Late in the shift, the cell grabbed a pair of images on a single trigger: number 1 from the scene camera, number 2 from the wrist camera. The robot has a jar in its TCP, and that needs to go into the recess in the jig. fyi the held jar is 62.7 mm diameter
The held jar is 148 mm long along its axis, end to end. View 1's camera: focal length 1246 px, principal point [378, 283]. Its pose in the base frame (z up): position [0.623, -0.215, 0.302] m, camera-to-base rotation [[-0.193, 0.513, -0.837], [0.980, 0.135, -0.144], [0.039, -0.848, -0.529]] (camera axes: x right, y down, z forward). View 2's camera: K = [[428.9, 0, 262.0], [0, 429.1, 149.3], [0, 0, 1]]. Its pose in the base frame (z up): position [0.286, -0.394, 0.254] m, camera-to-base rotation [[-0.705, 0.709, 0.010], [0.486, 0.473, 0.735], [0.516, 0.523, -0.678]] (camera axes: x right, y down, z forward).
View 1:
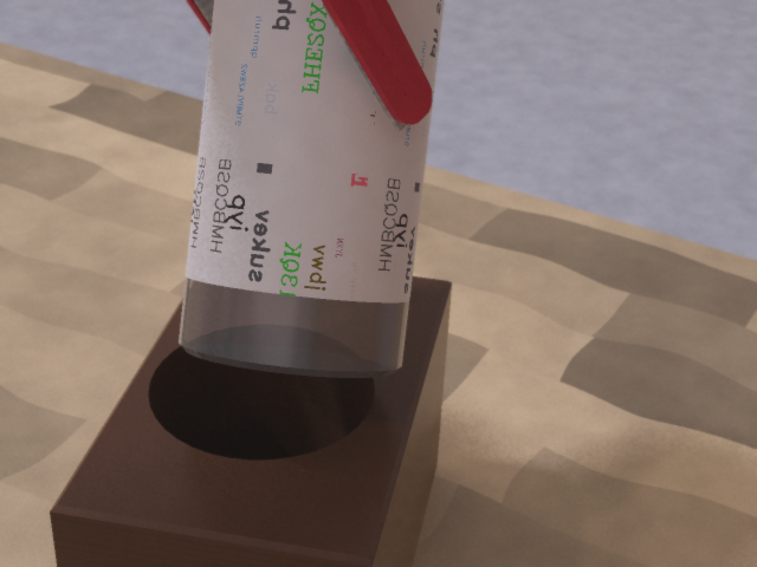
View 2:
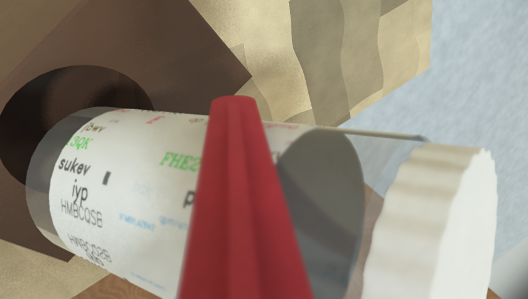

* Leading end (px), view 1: [290, 359]
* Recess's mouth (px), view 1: [262, 387]
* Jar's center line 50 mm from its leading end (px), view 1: [309, 182]
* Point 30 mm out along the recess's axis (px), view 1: [261, 301]
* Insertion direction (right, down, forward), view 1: [-0.04, 0.85, 0.53]
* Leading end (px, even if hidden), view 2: [99, 179]
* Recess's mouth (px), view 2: [83, 135]
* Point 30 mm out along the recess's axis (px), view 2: [101, 173]
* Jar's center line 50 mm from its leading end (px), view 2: [176, 200]
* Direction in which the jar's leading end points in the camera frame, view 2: [-0.78, -0.11, 0.61]
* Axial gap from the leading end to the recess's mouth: 16.8 mm
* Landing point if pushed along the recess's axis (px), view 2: [90, 158]
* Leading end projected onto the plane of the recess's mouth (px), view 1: [290, 407]
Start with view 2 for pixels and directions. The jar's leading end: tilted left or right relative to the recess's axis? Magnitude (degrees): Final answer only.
Left, 24.4°
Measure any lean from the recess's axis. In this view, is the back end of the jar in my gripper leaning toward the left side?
No
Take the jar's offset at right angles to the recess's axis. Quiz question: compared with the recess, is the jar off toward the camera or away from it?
Away from it
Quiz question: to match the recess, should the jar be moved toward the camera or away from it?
Toward it
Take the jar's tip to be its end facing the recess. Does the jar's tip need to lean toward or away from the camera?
It needs to lean toward the camera.
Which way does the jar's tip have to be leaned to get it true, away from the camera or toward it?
Toward
